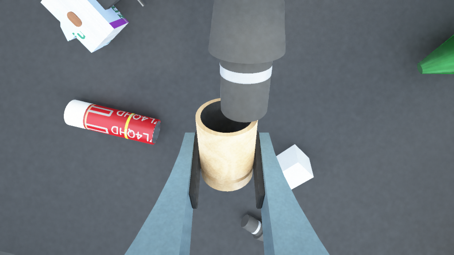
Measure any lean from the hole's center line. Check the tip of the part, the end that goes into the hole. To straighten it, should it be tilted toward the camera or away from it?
Away from it

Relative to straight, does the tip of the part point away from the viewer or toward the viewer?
toward

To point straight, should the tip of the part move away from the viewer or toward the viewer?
away

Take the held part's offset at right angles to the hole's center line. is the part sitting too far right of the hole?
yes

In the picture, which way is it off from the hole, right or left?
right

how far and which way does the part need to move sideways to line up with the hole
5 mm left

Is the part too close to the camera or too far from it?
Too far

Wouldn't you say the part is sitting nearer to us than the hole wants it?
No

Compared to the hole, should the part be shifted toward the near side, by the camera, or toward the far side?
Toward the near side, 1 mm.
